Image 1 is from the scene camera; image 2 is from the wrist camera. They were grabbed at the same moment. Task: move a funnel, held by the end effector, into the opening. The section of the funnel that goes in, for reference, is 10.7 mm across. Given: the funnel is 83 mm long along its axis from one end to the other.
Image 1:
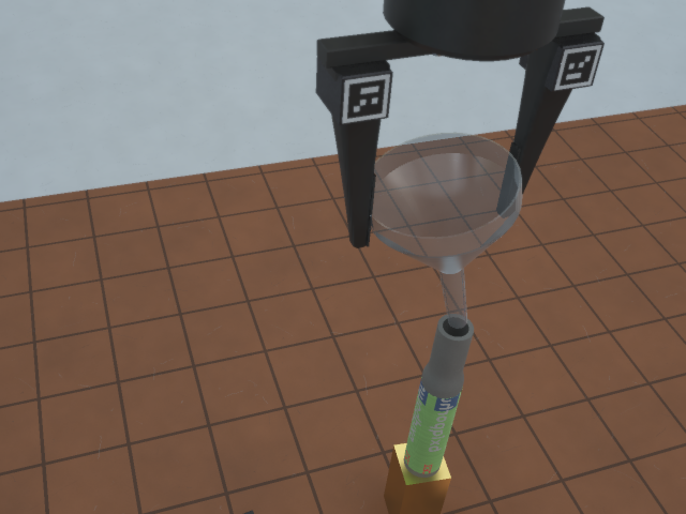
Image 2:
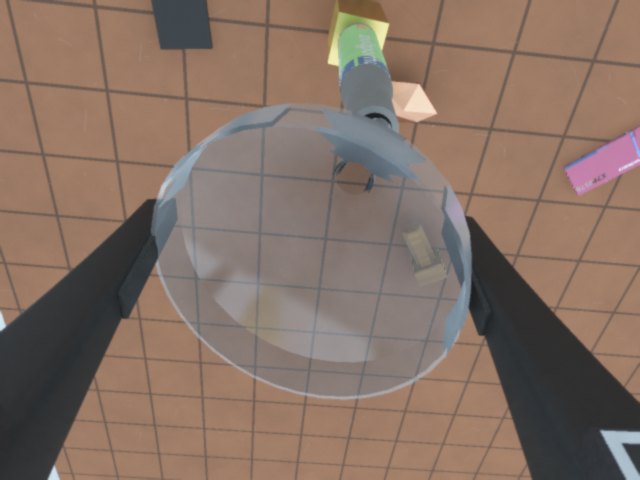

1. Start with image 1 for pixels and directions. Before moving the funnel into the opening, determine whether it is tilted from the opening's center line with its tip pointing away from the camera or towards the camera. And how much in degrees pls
away, 7°
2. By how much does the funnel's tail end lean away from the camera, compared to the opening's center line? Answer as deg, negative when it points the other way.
-7
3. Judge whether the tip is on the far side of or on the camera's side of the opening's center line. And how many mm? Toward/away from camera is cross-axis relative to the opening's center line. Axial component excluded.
far side, 1.5 mm
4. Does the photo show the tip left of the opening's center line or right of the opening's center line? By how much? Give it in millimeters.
right, 0.3 mm
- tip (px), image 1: (458, 321)
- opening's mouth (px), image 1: (455, 326)
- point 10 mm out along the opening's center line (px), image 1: (459, 311)
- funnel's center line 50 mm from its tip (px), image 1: (448, 243)
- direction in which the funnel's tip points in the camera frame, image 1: [0.19, 0.68, 0.70]
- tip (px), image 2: (378, 130)
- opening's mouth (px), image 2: (373, 130)
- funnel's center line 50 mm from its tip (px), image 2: (342, 200)
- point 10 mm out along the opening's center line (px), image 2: (376, 143)
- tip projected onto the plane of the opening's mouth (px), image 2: (377, 127)
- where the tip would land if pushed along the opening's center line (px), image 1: (457, 324)
